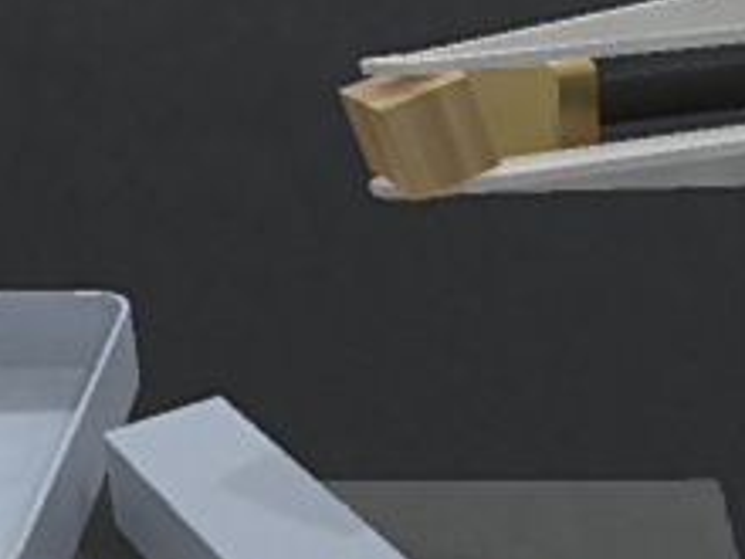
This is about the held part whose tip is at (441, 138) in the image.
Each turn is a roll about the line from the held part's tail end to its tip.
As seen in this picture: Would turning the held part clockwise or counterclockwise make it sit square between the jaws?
clockwise
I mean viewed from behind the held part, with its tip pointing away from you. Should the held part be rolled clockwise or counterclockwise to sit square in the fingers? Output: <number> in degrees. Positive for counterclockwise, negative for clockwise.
+17
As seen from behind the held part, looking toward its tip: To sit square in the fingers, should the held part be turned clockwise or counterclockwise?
counterclockwise
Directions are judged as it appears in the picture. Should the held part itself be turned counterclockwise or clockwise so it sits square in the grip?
clockwise
